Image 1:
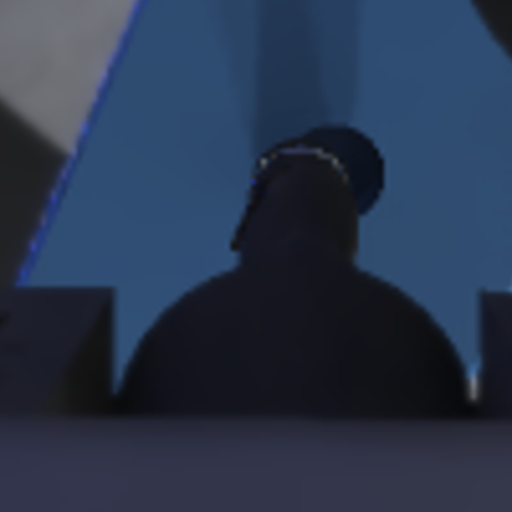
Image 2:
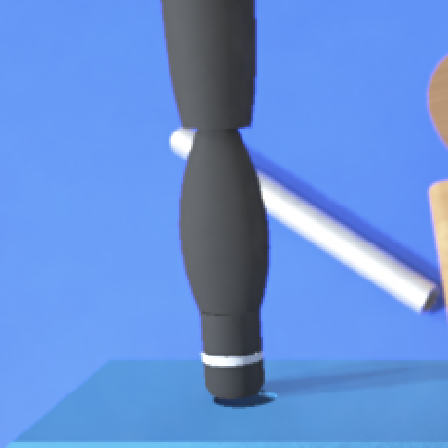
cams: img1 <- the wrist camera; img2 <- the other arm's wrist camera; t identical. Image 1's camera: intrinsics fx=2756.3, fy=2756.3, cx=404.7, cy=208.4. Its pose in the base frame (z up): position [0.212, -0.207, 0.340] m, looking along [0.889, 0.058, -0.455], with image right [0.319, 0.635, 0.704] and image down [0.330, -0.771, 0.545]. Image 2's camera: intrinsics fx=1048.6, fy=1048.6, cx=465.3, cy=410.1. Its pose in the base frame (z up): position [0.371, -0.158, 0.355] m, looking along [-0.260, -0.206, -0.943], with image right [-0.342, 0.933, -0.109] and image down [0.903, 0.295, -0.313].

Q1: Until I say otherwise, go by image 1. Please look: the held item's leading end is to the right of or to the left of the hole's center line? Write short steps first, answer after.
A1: Tip at x=299, y=183, hole at x=334, y=174
Gap along the axis ≈ 0.2 mm
Pushed straight in, it lands at x=300, y=182
Its miss has a component of 34.1 px to the left
Scale that way ≈ 17.32 px/mm
Offset = 34.1 / 17.32 = 2.0 mm
Answer: left
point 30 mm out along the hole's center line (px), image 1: x=340, y=316
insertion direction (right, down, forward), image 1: [-0.04, -0.23, 0.97]
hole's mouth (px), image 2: x=244, y=398
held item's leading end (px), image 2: x=235, y=391
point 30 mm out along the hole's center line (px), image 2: x=221, y=66
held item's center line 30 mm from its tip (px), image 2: x=212, y=64
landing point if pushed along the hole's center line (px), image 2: x=235, y=393
